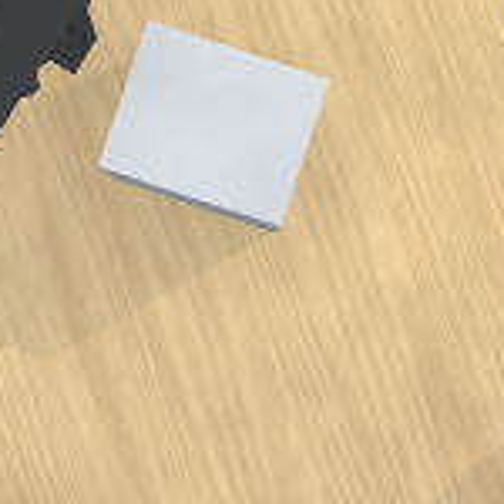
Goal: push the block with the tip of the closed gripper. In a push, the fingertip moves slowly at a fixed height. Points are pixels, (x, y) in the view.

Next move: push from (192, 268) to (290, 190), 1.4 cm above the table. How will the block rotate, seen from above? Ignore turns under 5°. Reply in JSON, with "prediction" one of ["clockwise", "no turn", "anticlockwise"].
{"prediction": "anticlockwise"}
